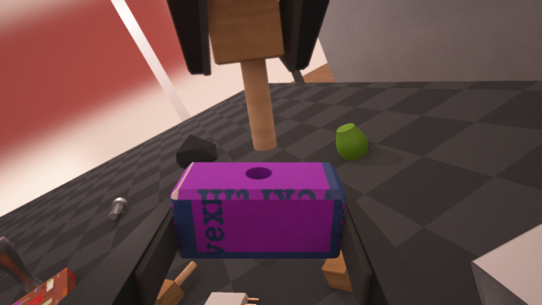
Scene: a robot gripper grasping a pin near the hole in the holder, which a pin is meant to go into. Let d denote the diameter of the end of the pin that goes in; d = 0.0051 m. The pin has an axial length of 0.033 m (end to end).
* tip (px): (265, 146)
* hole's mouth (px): (258, 173)
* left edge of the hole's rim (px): (245, 173)
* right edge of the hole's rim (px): (272, 172)
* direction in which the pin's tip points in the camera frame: [0.12, 0.91, 0.40]
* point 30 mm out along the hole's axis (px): (255, 52)
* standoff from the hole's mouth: 10.8 mm
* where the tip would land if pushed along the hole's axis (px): (265, 188)
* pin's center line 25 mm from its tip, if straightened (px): (263, 24)
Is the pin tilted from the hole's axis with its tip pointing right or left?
right
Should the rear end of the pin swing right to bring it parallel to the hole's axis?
yes
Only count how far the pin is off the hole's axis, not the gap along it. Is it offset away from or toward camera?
Toward
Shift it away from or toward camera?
Away
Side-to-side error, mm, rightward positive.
1.7 mm
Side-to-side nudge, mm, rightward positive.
-1.7 mm
